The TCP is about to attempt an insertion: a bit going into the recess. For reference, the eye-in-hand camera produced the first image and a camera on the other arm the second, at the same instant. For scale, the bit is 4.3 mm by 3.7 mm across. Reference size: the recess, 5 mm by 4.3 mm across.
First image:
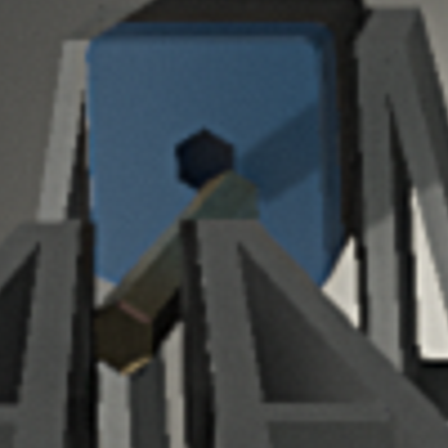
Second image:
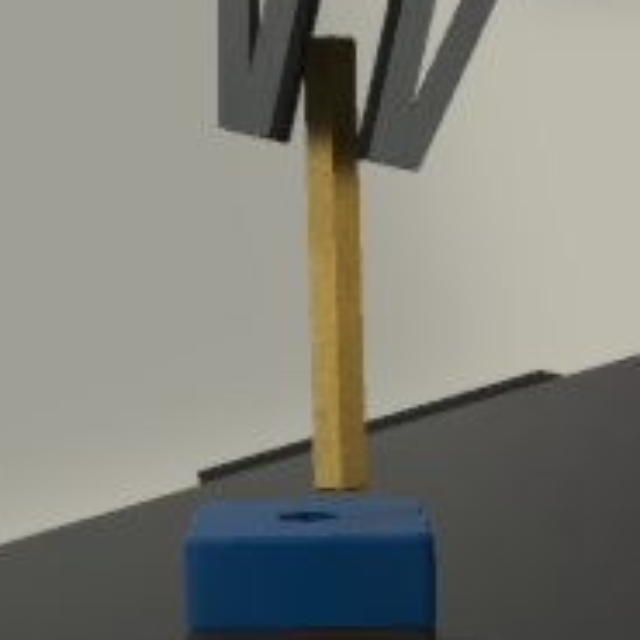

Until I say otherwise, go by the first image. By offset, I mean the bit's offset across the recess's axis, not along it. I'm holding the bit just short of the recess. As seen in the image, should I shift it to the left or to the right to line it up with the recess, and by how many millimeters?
To the left, 2.4 mm
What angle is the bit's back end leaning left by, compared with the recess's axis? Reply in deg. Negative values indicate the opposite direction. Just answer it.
0
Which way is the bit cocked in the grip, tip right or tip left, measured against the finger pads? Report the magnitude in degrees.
14° right
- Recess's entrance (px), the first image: [205, 162]
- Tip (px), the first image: [232, 199]
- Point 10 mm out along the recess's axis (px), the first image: [175, 196]
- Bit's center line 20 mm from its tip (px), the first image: [168, 278]
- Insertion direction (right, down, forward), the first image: [0.25, -0.01, 0.97]
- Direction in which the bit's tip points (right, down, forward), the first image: [0.26, -0.01, 0.97]
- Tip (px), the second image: [340, 488]
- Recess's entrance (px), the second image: [308, 516]
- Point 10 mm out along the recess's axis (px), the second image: [305, 380]
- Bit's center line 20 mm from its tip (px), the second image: [333, 210]
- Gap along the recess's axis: 2.3 mm
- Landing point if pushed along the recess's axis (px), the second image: [341, 520]
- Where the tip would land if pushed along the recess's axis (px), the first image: [239, 191]
